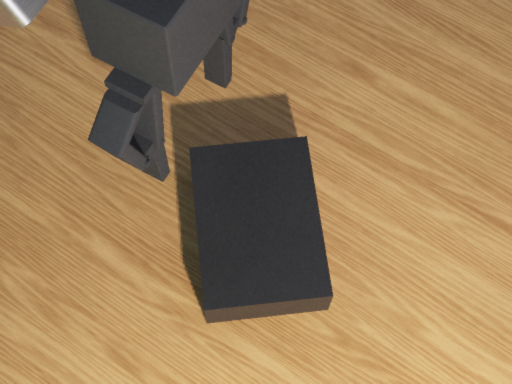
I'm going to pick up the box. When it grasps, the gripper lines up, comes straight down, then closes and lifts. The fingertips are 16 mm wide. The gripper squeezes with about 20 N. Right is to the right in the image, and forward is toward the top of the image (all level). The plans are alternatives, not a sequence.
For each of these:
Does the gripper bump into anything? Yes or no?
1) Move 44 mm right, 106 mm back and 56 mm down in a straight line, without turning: Yes
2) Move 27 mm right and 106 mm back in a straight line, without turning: No
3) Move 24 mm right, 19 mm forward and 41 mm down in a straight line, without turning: No
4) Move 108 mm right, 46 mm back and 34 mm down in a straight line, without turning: No
